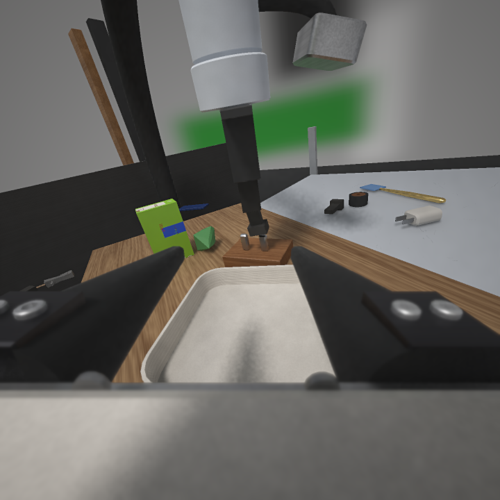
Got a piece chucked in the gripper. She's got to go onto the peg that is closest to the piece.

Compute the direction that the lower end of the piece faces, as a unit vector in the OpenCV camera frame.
[0.30, 0.81, 0.50]
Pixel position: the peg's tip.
[262, 234]
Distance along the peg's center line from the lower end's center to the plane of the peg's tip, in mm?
4.3 mm
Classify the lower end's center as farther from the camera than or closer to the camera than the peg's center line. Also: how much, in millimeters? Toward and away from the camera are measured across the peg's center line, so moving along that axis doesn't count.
Hard to tell from this view: probably between 3.0 mm closer and 9.0 mm farther. A closer look or another angle would help.
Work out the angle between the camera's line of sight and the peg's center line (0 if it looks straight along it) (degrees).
66
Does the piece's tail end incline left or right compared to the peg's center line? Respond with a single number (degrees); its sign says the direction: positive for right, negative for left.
-7
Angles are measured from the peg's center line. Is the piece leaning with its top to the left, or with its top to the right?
Top to the left
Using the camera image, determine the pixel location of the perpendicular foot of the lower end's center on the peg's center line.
[261, 231]
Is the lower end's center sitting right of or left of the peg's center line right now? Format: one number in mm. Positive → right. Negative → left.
-2.6
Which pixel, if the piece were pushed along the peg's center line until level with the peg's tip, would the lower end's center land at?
[260, 235]
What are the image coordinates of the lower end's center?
[259, 231]
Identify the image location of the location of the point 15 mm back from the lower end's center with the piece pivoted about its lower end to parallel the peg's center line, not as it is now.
[257, 220]
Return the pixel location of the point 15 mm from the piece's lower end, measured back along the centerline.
[256, 220]
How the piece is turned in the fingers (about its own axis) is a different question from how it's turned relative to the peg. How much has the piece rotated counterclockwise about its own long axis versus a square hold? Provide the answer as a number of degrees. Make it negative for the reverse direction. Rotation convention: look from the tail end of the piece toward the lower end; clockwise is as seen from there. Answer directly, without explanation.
-17
